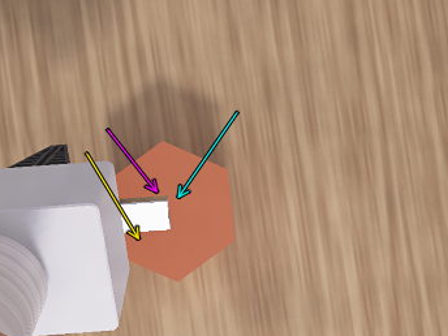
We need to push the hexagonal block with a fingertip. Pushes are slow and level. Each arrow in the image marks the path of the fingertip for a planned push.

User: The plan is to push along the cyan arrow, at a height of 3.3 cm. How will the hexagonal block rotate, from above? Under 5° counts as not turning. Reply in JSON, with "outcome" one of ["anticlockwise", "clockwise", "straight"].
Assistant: {"outcome": "straight"}
